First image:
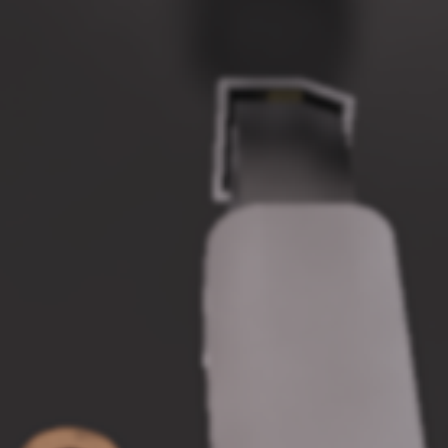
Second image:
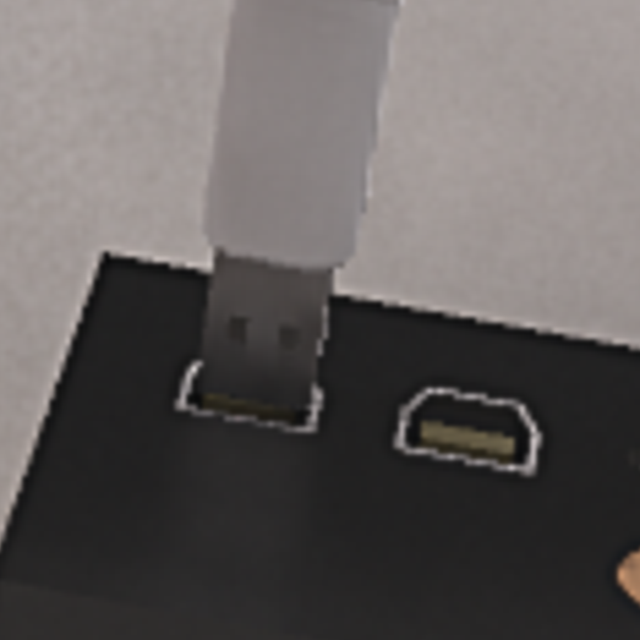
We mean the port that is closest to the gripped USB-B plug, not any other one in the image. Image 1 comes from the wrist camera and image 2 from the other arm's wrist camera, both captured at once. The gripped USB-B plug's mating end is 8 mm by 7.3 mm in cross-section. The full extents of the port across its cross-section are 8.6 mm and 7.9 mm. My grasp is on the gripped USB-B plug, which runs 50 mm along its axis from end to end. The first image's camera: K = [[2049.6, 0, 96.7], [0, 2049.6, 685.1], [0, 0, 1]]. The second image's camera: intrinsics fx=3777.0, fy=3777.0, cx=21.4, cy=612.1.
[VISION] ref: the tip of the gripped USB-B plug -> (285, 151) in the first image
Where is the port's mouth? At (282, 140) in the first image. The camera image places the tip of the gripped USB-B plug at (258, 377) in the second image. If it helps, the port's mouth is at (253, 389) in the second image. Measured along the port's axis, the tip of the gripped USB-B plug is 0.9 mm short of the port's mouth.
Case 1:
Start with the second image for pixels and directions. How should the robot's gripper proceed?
It's lined up and straight, so slide it straight in.
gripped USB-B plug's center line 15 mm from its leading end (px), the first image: (299, 298)
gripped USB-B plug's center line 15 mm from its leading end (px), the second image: (288, 187)
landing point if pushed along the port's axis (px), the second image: (256, 388)
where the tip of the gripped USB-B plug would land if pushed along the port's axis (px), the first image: (285, 143)
